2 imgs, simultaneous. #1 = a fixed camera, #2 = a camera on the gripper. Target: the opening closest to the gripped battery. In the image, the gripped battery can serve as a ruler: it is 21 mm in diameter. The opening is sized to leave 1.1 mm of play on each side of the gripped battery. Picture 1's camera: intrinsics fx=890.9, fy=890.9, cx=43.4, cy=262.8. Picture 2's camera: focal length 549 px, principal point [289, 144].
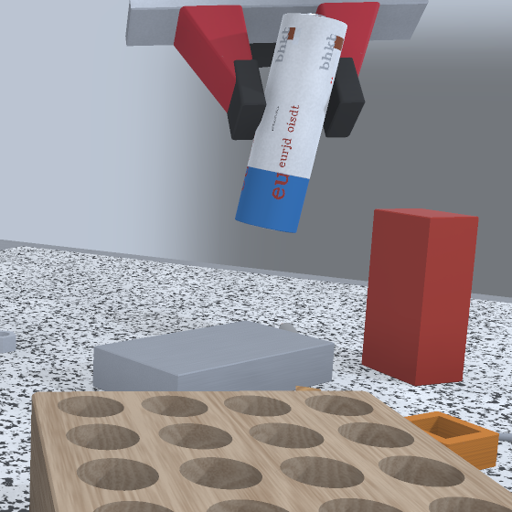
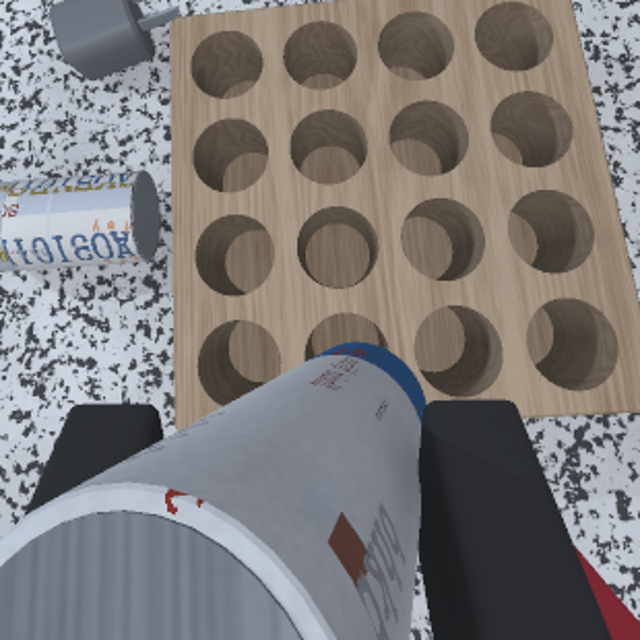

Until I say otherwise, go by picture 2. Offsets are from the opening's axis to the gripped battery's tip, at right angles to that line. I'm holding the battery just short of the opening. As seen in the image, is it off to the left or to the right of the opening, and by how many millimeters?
To the right, 1.0 mm

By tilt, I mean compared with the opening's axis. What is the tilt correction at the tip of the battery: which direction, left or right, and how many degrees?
Left, 10.1°
